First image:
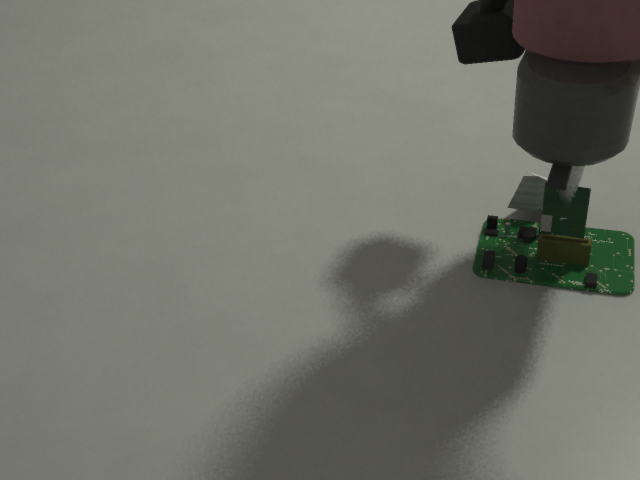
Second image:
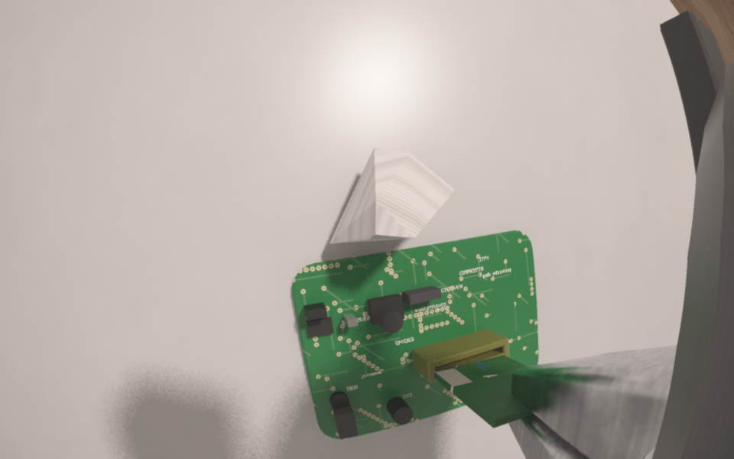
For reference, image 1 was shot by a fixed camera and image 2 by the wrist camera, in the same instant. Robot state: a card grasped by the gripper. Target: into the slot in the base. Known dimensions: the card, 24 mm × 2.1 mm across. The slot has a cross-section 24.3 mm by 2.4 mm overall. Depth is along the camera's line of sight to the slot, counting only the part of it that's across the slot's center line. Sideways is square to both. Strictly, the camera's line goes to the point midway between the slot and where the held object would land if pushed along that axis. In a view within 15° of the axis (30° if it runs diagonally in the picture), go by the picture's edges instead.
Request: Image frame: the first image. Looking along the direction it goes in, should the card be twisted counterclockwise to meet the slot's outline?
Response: Yes.
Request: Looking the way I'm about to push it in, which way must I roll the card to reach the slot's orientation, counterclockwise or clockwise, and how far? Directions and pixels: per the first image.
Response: Counterclockwise, 4.7°.
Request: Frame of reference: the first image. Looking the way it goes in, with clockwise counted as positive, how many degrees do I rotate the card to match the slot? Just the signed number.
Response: -4.7
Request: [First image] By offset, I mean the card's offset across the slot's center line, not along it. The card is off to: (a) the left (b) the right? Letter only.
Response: a
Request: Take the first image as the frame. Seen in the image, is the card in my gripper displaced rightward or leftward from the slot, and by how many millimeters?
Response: Leftward, 2 mm
